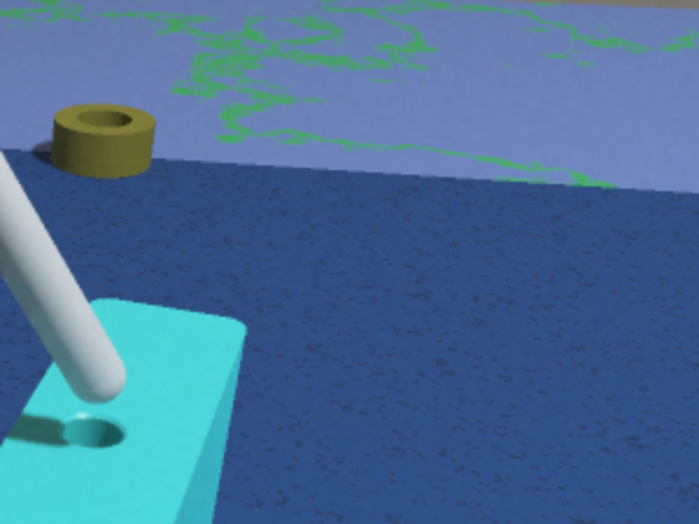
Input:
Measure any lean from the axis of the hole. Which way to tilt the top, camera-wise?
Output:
Away from the camera.
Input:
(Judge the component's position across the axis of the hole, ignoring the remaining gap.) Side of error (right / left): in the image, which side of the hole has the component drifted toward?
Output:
Right
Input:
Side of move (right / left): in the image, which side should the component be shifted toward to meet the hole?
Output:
Left
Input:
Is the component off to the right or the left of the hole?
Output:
It's off to the right.
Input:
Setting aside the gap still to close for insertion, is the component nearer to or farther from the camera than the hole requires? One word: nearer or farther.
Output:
nearer
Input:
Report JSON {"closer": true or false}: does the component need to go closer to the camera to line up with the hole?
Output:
{"closer": false}
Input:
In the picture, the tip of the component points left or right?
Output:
right
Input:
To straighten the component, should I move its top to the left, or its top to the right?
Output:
Top to the right
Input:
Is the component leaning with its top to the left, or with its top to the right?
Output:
Top to the left
